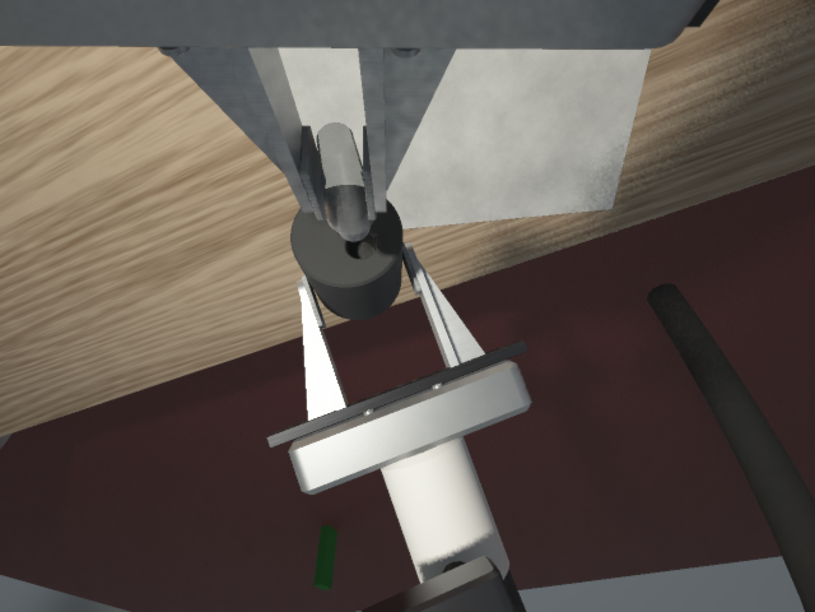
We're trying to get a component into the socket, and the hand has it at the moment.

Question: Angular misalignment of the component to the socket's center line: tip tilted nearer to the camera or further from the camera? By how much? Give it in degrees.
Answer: 0°

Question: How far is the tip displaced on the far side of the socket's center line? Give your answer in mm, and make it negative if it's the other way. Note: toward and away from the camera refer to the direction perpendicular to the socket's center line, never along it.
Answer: -5.2

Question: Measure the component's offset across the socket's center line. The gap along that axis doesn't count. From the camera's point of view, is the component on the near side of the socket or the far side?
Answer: The near side.

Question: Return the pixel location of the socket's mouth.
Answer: (360, 244)

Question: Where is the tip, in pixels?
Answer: (354, 227)

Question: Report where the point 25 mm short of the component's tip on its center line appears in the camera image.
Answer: (346, 191)

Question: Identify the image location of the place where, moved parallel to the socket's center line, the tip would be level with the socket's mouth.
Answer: (360, 256)

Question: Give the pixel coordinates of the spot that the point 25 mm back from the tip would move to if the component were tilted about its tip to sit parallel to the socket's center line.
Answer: (346, 191)
